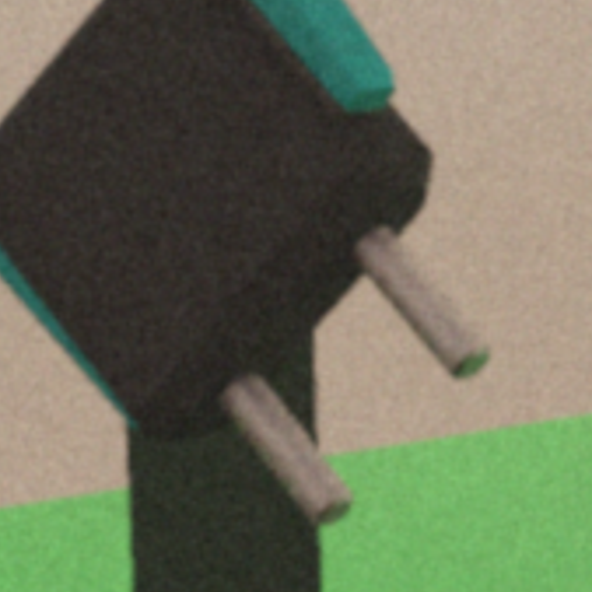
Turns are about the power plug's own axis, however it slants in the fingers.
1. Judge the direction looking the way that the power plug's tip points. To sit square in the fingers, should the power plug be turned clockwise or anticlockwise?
clockwise
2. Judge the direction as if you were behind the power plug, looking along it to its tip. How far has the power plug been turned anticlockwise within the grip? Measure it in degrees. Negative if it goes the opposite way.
17
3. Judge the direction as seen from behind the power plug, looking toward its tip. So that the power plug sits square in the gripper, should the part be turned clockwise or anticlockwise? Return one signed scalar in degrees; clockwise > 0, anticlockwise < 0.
17
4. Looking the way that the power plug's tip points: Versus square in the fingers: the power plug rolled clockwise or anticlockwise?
anticlockwise
